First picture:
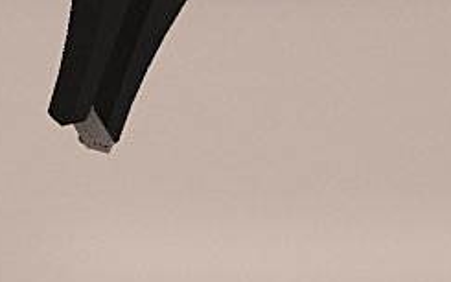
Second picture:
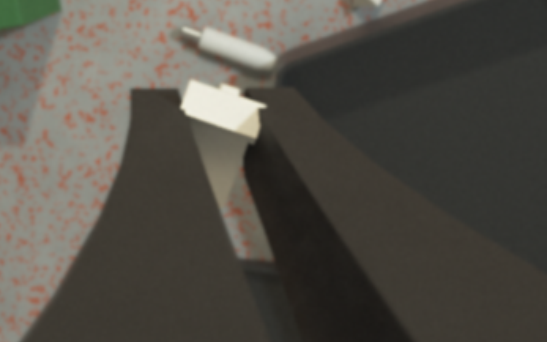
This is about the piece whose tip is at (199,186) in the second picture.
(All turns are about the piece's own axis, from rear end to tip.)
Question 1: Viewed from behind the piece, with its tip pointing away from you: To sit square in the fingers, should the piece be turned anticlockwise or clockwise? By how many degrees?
21 degrees anticlockwise
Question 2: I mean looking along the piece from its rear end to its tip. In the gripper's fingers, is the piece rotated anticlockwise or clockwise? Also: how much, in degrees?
21 degrees clockwise
